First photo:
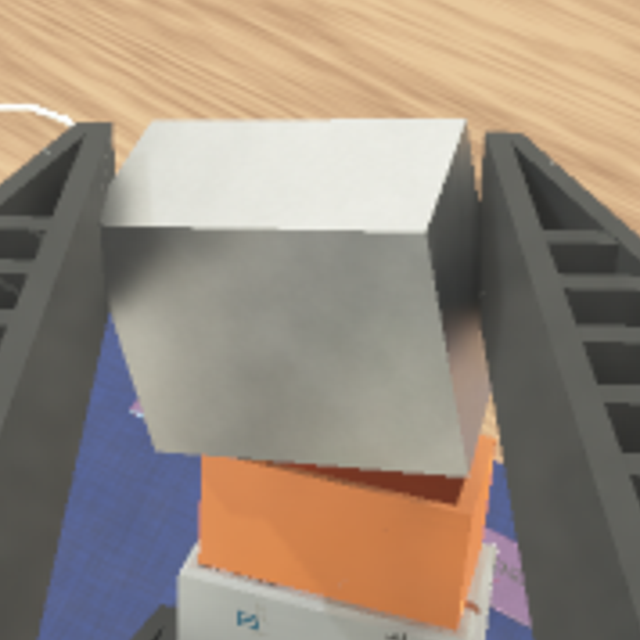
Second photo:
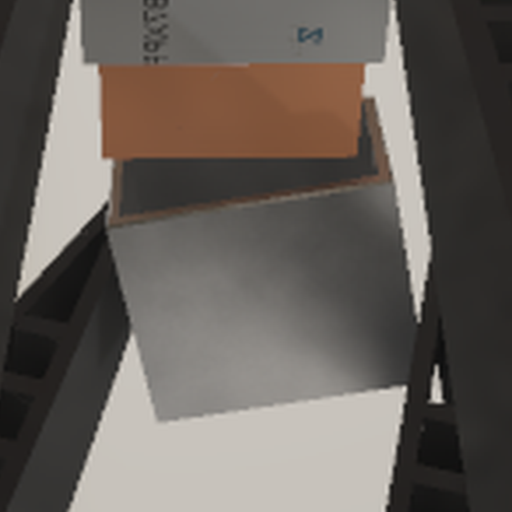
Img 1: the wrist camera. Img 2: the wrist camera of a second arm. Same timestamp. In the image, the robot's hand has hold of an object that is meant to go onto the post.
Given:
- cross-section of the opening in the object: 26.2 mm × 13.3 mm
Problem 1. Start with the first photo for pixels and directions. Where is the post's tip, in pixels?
(351, 444)
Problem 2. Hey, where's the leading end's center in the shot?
(330, 403)
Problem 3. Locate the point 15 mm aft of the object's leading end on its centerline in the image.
(299, 273)
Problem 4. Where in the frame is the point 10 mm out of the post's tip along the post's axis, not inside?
(359, 353)
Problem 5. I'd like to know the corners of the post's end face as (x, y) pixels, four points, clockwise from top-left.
(244, 382), (496, 438), (472, 515), (202, 451)
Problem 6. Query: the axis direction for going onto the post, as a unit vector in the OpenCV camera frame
[-0.04, 0.91, 0.41]
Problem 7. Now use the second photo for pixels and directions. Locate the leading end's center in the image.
(245, 157)
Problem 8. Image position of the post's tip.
(226, 114)
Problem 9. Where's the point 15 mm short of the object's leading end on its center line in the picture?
(269, 273)
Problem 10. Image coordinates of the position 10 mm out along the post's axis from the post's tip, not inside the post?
(224, 183)
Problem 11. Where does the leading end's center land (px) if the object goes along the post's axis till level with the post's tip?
(246, 123)
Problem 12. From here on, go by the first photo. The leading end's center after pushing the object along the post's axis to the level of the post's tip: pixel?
(326, 447)
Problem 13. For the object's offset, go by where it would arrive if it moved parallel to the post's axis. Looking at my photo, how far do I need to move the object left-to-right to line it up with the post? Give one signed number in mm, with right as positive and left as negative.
+2.2 mm
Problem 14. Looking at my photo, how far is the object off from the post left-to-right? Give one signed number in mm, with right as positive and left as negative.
-2.2 mm
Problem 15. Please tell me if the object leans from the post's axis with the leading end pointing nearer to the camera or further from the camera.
Further
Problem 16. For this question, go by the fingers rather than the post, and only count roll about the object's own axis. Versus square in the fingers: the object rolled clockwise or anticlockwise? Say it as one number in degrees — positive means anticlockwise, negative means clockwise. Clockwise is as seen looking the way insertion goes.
-15.9
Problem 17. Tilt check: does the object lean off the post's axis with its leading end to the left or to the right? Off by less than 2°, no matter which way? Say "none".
Right
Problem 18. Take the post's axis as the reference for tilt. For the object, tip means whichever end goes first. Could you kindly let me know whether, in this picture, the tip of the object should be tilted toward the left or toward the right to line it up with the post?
The tip should be tilted toward the left.
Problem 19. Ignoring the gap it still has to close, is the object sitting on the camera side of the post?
Yes
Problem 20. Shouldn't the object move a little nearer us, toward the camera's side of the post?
No
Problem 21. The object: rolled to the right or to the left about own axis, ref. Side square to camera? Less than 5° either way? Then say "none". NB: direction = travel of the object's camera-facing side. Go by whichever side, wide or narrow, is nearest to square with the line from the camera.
Left
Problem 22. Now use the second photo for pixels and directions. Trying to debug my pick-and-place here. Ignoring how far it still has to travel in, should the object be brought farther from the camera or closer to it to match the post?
Farther
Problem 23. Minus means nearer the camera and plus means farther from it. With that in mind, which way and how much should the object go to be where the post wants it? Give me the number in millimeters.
+1.2 mm
